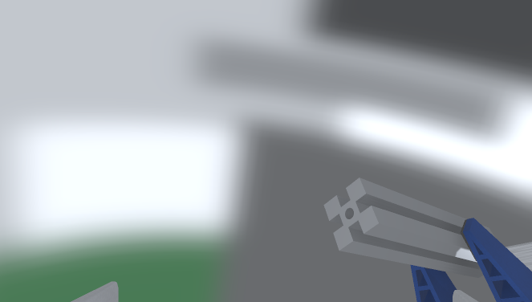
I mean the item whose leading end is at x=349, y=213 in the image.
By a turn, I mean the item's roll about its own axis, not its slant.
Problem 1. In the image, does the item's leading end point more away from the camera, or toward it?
Toward

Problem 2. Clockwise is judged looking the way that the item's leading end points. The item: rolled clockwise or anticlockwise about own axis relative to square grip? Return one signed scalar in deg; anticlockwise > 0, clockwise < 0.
-18

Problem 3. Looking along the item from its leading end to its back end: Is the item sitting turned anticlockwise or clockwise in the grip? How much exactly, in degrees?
18° anticlockwise

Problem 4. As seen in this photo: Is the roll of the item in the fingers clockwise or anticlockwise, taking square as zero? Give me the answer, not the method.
Anticlockwise

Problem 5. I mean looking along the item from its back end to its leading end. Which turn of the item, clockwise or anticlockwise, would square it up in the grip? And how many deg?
18° anticlockwise
